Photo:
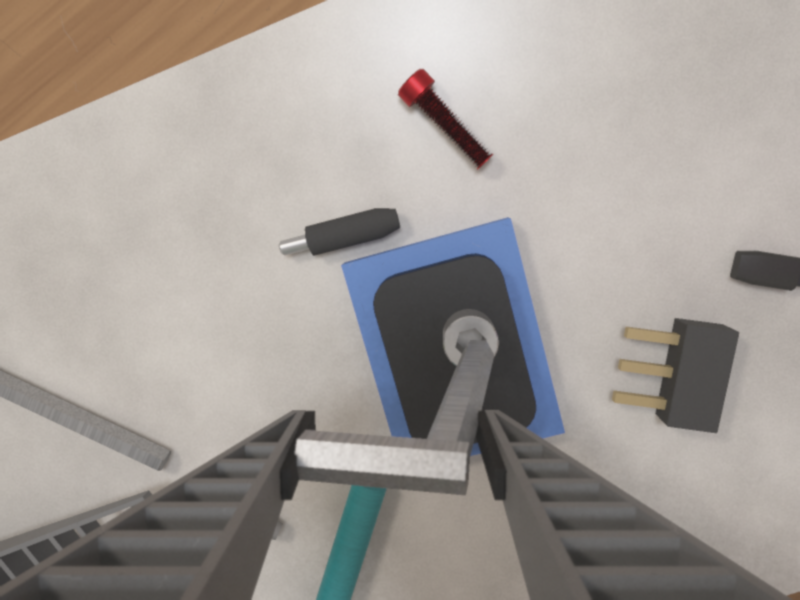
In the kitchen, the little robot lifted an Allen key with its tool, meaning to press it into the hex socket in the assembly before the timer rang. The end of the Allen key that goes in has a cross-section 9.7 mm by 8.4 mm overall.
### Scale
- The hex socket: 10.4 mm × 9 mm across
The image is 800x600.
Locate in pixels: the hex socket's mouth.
[470, 343]
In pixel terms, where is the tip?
[478, 353]
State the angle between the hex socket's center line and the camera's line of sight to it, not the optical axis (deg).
14
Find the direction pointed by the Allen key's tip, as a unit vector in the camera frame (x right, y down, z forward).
[0.20, -0.19, 0.96]
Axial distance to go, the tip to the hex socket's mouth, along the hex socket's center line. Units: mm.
Hard to tell when looking along the axis: about 9 to 32 mm. A look from the side would settle it.
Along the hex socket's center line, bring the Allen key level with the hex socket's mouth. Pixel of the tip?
[475, 343]
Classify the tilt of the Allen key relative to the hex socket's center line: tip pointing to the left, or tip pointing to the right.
Right
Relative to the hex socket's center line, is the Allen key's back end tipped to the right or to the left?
Left
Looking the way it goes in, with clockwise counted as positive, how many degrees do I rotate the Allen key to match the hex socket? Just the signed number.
-16
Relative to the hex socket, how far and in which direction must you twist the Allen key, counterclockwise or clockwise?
Twist it 16° counterclockwise.
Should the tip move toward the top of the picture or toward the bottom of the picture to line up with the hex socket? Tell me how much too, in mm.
0.1 mm up
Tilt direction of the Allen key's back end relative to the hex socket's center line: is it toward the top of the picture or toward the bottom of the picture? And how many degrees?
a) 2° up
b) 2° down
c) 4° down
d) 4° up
b
